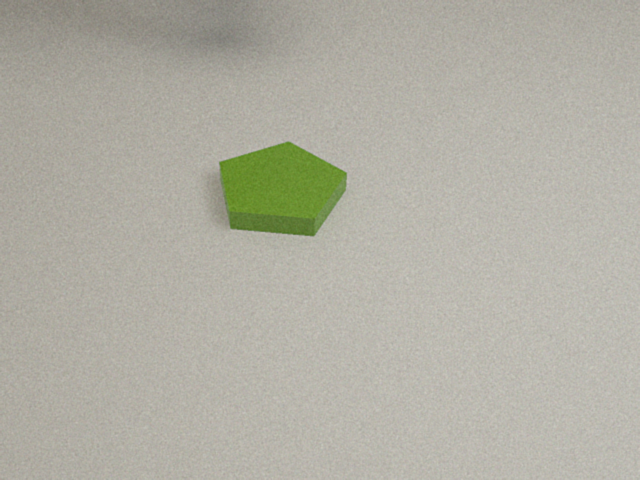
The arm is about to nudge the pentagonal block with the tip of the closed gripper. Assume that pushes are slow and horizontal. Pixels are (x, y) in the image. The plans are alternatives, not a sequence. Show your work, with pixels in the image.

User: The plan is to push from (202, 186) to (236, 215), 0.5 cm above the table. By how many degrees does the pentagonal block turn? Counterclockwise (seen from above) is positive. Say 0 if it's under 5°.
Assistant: Center of mass: (280, 188)
Looking along the push, its line passes 3.5 cm right of the center of mass.
Pushing on the right turns it counterclockwise.
Answer: 19

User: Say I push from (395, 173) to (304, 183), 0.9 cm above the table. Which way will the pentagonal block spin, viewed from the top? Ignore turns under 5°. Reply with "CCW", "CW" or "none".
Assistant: Center of mass: (280, 188)
Looking along the push, its line passes 0.1 cm left of the center of mass.
That leaves almost no lever to turn it.
Answer: none
